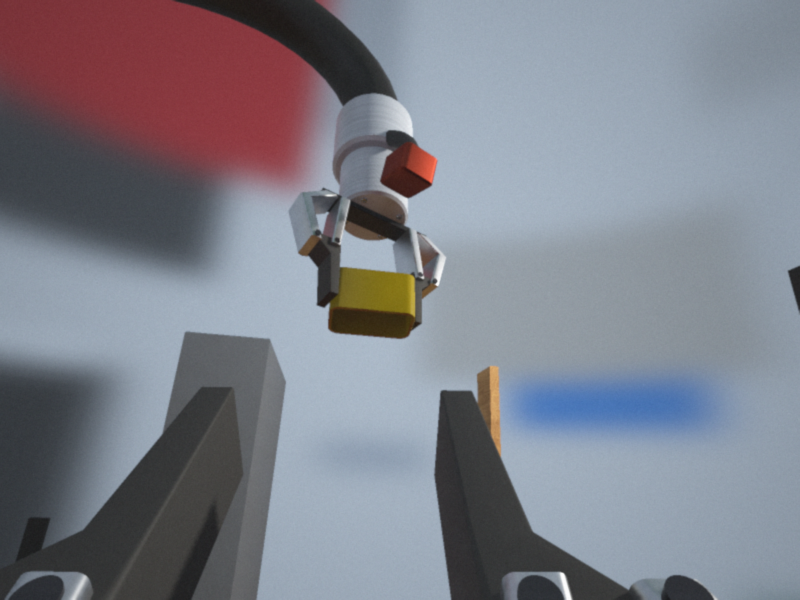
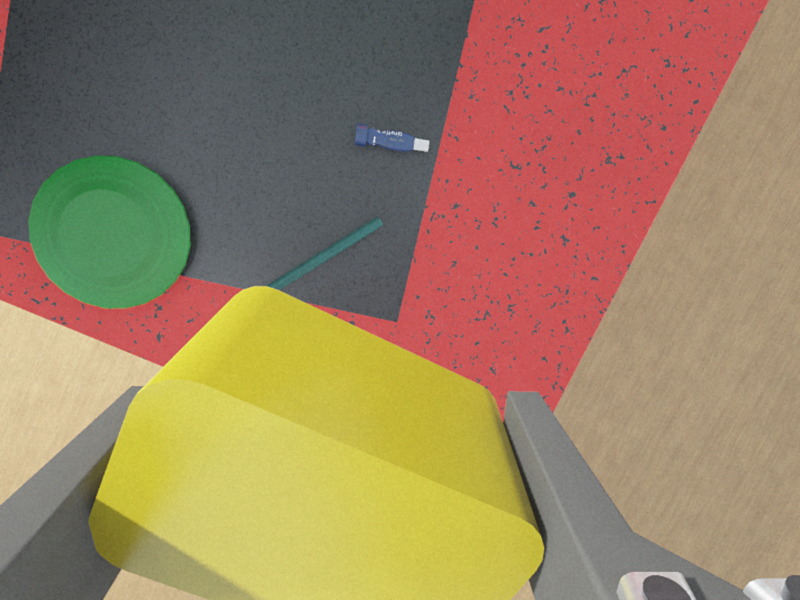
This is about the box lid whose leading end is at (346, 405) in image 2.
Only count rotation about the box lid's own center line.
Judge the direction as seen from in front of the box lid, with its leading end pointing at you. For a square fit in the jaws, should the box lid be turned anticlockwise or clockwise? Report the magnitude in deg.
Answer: clockwise, 25°
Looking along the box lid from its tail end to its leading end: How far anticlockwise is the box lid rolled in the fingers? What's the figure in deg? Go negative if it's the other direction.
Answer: -25
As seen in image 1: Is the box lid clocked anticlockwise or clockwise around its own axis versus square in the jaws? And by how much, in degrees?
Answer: anticlockwise, 25°
